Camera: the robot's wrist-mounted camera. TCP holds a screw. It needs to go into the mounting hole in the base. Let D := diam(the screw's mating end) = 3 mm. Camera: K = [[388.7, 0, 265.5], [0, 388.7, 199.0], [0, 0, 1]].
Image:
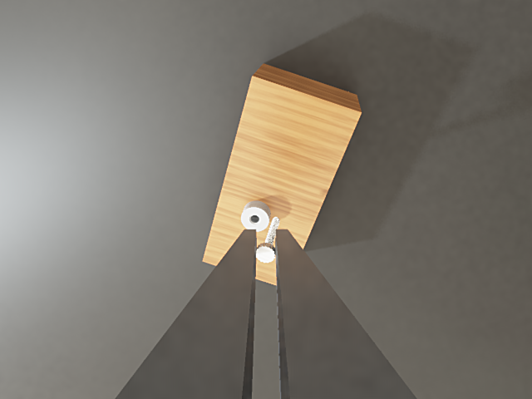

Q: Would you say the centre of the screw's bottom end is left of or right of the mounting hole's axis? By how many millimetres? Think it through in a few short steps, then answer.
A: Tip at [276, 219], mounting hole at [254, 219]
Gap along the axis ≈ 6.1 mm
Pushed straight in, it lands at [278, 212]
Its miss has a component of 20.4 px right
Scale that way ≈ 2.31 px/mm
Offset = 20.4 / 2.31 = 8.8 mm
Answer: right, 8.8 mm

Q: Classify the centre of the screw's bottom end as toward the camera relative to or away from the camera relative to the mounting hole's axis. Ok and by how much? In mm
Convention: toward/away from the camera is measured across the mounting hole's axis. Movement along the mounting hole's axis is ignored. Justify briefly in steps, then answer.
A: Tip at [276, 219], mounting hole at [254, 219]
Gap along the axis ≈ 6.1 mm
Pushed straight in, it lands at [278, 212]
Its miss has a component of 12.9 px toward the camera
Scale that way ≈ 1.96 px/mm
Offset = 12.9 / 1.96 = 6.6 mm
Answer: toward, 6.6 mm

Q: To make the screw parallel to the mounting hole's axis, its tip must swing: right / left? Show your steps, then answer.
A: Tip at [276, 219]
20 mm back along its center line: [267, 247]
If it were straight, that would be at [270, 247]
The difference has a component of 2.6 px left
At about 2.7 px/mm, that's 2.6 / 2.7 = 1.0 mm
Its back end leans asin(1.0 / 20) = 3° that way, so its tip points right
Answer: left
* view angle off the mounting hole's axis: 33 deg
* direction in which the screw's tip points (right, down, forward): [0.19, -0.46, 0.87]
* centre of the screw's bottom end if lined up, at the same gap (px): [252, 226]
